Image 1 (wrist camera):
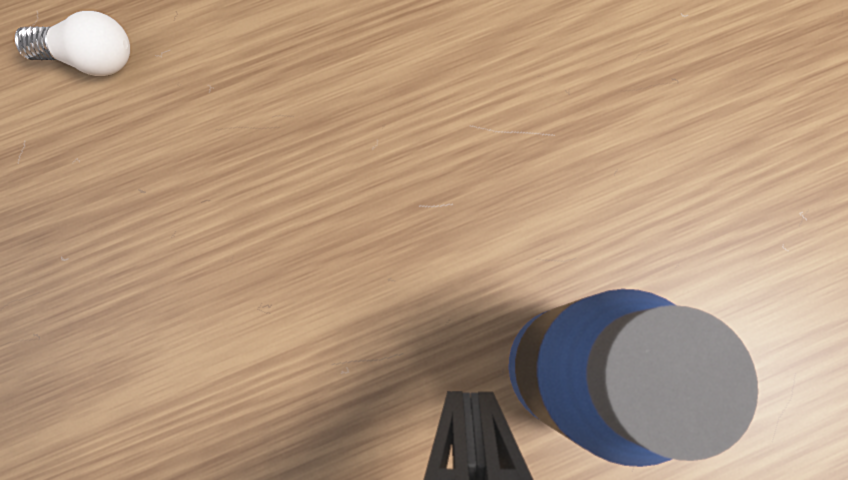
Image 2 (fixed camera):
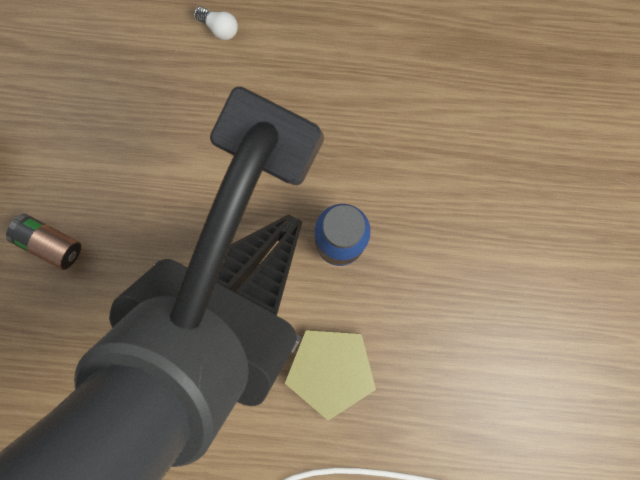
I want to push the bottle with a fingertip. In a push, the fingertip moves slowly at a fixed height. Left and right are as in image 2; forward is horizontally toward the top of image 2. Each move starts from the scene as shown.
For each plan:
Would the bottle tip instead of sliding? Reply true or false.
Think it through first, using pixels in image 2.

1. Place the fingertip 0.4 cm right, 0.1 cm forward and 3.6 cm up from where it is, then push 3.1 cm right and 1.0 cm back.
Center of mass: [341, 235]
Path: [296, 213] to [340, 227]
The push is 7.8 cm up, and the edge of the base is 2.0 cm past the center of mass.
Tipping takes table friction over about 0.3, and most tables have more.
Answer: true

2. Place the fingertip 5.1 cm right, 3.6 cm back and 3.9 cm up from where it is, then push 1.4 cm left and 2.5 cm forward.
Center of mass: [341, 235]
Path: [365, 266] to [344, 229]
The push is 8.0 cm up, and the edge of the base is 2.0 cm past the center of mass.
Tipping takes table friction over about 0.2, and most tables have more.
Answer: true

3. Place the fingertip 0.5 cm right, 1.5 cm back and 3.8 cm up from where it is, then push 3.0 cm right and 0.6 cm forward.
Center of mass: [341, 235]
Path: [297, 235] to [341, 226]
The push is 8.0 cm up, and the edge of the base is 2.0 cm past the center of mass.
Tipping takes table friction over about 0.2, and most tables have more.
Answer: true

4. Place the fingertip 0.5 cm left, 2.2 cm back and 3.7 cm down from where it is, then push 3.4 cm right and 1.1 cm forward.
Center of mass: [341, 235]
Path: [288, 257] to [330, 244]
The push is 0.4 cm up, and the edge of the base is 2.0 cm past the center of mass.
Tipping takes table friction over about 5.0, and most tables have less.
Answer: false

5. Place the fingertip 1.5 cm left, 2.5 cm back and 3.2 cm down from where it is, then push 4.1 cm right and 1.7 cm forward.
Center of mass: [341, 235]
Path: [276, 259] to [327, 239]
The push is 1.0 cm up, and the edge of the base is 2.0 cm past the center of mass.
Tipping takes table friction over about 2.0, and most tables have less.
Answer: false
